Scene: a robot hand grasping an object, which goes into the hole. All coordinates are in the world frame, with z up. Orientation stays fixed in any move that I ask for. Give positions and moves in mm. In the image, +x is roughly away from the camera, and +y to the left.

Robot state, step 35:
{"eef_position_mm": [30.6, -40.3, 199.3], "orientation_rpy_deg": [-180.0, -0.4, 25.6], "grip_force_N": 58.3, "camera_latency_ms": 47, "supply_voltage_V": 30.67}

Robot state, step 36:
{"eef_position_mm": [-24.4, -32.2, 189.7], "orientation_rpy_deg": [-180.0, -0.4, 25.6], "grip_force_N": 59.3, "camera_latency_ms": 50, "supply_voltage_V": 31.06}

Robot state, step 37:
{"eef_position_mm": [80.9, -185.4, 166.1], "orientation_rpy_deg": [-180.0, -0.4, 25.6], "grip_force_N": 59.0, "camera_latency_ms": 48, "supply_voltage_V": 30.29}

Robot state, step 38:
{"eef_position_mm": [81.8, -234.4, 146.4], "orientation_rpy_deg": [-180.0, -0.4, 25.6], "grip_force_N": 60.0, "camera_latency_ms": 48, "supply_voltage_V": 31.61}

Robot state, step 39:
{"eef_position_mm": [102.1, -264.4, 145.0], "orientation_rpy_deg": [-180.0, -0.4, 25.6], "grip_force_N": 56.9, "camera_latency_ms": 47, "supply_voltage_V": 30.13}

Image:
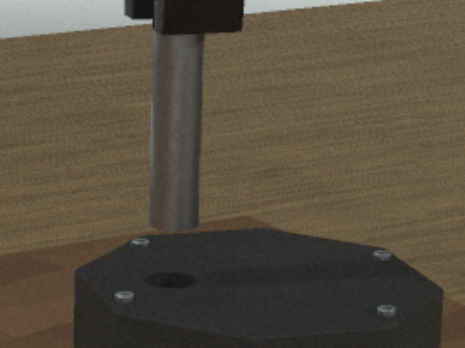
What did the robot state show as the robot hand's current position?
[102.1, -264.4, 145.0]

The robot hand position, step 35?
[30.6, -40.3, 199.3]
